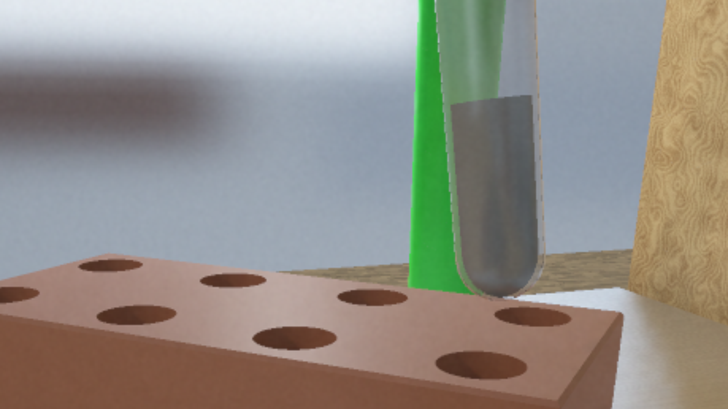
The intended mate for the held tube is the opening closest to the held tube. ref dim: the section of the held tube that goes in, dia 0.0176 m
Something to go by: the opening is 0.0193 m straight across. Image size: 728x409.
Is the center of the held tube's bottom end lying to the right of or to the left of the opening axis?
right
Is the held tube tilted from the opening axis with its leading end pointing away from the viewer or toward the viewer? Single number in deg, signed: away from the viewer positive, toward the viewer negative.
+1
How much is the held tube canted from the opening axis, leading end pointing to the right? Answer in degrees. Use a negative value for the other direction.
+8
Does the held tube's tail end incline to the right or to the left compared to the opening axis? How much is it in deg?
8 deg left
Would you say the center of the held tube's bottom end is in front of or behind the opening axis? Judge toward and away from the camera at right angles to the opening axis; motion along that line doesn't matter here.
in front
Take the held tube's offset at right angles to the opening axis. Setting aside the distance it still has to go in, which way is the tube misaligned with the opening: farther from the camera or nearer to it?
Nearer
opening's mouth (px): [481, 364]
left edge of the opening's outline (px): [435, 361]
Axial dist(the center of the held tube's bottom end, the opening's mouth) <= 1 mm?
no
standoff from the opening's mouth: 14.6 mm
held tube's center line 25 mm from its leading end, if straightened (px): [512, 168]
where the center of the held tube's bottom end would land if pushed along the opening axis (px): [497, 368]
